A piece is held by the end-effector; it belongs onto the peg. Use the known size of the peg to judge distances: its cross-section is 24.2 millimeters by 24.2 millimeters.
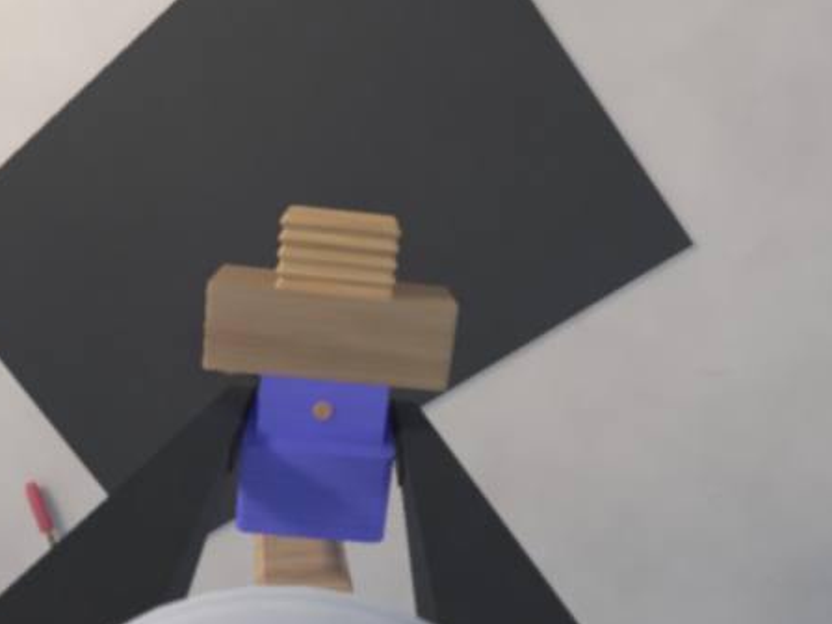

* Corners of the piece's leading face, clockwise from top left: (255,459), (378,470), (384,545), (233,532)
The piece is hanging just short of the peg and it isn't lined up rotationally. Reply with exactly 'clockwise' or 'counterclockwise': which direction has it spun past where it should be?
clockwise
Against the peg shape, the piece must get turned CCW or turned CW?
CCW
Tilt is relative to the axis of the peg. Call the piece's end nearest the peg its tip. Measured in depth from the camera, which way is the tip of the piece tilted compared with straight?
Toward the camera
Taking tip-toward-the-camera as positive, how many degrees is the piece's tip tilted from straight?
6 degrees
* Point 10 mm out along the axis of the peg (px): (303,525)
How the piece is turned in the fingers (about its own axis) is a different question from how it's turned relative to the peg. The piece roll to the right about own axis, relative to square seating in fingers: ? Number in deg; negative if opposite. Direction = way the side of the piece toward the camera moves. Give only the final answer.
0
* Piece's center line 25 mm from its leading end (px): (322,411)
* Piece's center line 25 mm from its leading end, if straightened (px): (317,415)
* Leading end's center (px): (313,498)
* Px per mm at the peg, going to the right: 3.8
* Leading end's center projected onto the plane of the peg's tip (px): (311,543)
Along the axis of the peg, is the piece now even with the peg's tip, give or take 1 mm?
No
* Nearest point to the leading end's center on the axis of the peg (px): (304,510)
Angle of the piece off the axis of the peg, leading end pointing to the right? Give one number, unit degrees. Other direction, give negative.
-3
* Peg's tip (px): (302,556)
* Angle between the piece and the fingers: 90 deg
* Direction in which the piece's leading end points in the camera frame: [-0.11, 0.97, 0.23]
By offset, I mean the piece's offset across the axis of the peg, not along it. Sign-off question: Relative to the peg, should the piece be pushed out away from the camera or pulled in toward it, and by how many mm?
In toward the camera, 5.1 mm
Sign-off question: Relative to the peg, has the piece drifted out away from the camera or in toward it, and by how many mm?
Out away from the camera, 5.1 mm
